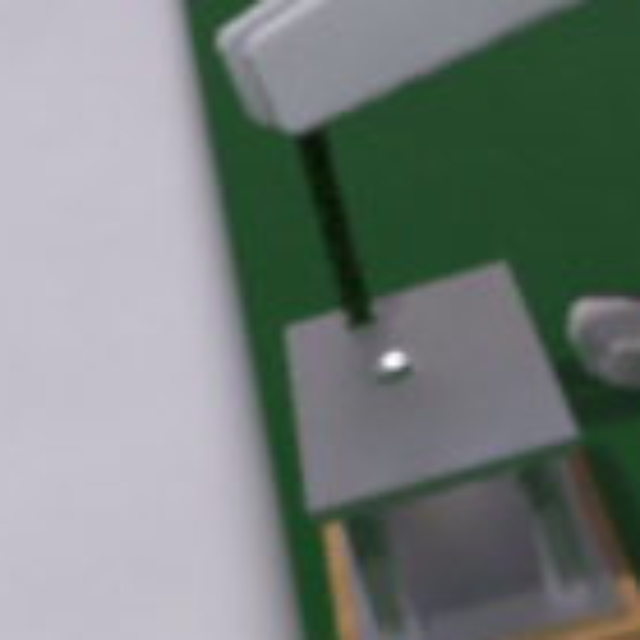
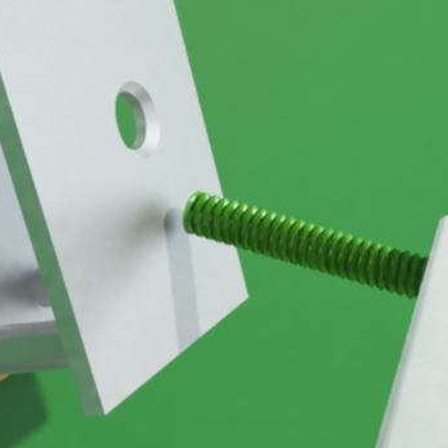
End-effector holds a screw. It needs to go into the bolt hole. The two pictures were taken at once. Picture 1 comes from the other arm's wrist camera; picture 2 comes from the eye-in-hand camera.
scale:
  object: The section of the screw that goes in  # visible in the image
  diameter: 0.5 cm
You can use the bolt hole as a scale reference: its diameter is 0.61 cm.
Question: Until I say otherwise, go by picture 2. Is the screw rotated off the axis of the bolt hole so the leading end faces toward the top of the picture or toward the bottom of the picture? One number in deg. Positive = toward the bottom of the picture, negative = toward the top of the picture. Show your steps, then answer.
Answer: Leading end at x=192, y=211
20 mm back along its center line: x=365, y=261
If it were straight, that would be at x=364, y=191
The difference has a component of 70.7 px toward the bottom of the picture
At about 9.53 px/mm, that's 70.7 / 9.53 = 7.4 mm
Its tail end leans asin(7.4 / 20) = 22° that way, so its leading end points toward the top of the picture
Final answer: -22
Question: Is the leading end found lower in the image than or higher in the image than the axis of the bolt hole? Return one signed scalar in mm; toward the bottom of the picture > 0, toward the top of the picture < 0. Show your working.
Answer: Leading end at x=192, y=211, bolt hole at x=137, y=119
Gap along the axis ≈ 2.0 mm
Pushed straight in, it lands at x=175, y=213
Its miss has a component of 98.1 px toward the bottom of the picture
Scale that way ≈ 9.5 px/mm
Offset = 98.1 / 9.5 = 10.3 mm
Final answer: 10.3
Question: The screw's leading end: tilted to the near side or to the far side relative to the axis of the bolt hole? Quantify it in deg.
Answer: 3 degrees to the near side
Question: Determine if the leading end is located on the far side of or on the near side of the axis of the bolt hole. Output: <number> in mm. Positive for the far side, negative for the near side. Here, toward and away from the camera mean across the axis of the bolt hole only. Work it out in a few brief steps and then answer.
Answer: Picture 2: leading end at x=192, y=211, bolt hole at x=137, y=119
Picture 1: leading end at x=362, y=328, bolt hole at x=391, y=368
Let g be the gap along the axis, d the offset away from picture 2's camera, and s the offset downward in picture 2
s ≈ 10.3 mm
In picture 2 it looks 3.7 mm out along the axis: 0.85 g + 0.52 d - 0.03 s = 3.7
In picture 1 it looks -2.1 mm across the axis (right is positive): -0.98 d + 0.2 s = -2.1
Solving: g = 2.1 mm, d = 4.2 mm
Final answer: 4.2
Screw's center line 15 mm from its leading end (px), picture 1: x=333, y=220
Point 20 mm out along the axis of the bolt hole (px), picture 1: x=349, y=229
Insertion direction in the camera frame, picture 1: [0.32, 0.86, 0.39]
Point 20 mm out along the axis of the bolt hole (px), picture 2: x=315, y=94
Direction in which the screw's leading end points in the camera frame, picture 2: [-0.95, -0.27, 0.14]
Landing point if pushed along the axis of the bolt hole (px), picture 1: x=366, y=342
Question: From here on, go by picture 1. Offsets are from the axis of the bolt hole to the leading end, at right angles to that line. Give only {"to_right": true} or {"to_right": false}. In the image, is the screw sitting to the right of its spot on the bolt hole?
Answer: {"to_right": false}
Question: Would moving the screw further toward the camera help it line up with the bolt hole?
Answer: Yes
